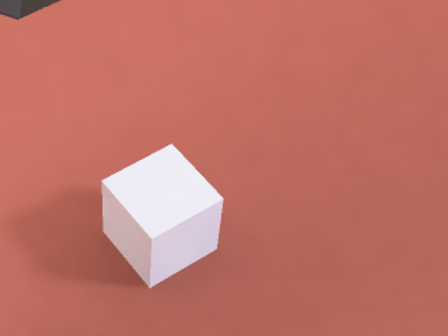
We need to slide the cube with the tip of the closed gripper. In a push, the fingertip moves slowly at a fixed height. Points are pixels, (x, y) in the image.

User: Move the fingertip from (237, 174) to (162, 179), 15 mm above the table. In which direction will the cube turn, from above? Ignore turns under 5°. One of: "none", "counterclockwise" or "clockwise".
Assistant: counterclockwise
